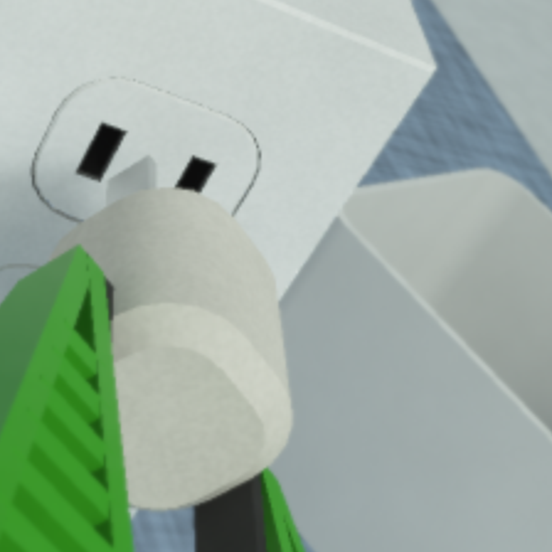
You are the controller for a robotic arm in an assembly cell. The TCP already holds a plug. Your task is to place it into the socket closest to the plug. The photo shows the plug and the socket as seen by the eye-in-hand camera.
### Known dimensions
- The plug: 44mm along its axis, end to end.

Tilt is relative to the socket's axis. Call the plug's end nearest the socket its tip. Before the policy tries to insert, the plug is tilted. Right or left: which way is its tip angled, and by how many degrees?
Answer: Right, 3 degrees
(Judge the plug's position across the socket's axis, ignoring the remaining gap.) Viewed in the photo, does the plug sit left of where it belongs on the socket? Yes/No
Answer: No
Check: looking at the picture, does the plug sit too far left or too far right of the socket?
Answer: Too far right
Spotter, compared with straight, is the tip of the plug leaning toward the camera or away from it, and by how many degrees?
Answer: Away from the camera, 7°
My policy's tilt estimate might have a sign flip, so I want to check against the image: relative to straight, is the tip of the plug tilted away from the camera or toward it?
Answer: The tip is tilted away from the camera.
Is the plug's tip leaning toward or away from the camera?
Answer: It's leaning away from the camera.
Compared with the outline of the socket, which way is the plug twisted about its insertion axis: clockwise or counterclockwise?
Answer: It's twisted clockwise.
